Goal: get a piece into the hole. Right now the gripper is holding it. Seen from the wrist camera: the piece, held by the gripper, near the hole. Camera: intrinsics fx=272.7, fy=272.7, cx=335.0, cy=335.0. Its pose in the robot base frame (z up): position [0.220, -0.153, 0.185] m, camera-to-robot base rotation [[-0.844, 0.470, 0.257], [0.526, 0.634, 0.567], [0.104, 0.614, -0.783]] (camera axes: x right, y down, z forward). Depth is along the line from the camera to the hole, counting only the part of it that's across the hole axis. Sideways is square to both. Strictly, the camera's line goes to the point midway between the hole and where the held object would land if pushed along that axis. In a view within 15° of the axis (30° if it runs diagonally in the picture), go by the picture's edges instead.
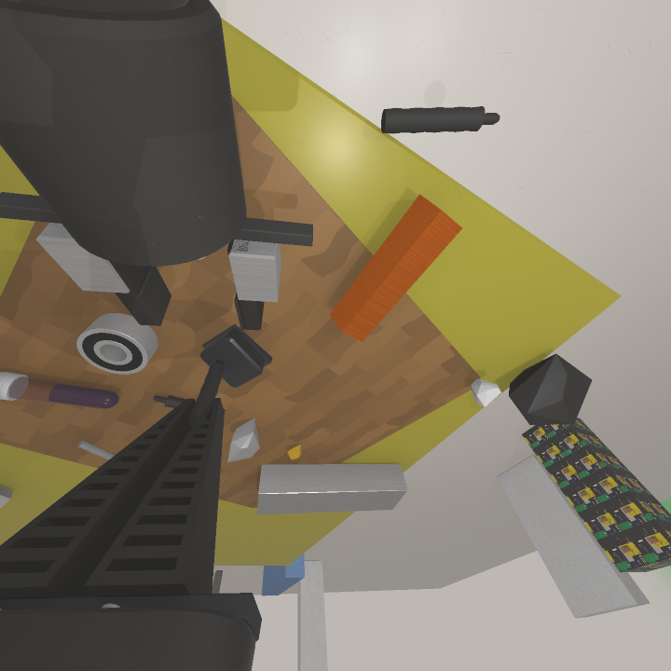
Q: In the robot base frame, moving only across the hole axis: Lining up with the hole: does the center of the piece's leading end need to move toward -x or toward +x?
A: +x

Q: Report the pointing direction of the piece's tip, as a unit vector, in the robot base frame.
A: [0.14, 0.10, -0.98]

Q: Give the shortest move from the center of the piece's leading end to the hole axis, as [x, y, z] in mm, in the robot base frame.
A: [1.8, 1.2, 0.2]

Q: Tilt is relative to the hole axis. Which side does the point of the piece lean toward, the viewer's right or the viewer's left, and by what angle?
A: The viewer's left, 6°

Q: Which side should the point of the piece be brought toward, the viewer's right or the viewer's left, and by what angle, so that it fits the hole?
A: The viewer's right, 6°

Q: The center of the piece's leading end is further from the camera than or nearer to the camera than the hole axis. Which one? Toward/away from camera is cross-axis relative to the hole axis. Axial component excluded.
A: Nearer

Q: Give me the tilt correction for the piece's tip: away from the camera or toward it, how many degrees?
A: Toward the camera, 6°

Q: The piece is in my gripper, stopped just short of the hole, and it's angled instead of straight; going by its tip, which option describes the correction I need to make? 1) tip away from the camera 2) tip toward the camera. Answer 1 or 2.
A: 2

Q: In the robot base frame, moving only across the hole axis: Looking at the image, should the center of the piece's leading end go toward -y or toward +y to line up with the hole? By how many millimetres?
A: 1 mm +y
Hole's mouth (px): [219, 363]
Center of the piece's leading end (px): [219, 362]
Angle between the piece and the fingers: 9°
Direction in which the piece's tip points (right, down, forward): [-0.17, -0.47, 0.87]
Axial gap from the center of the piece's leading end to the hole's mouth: 1 mm
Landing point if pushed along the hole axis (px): [220, 361]
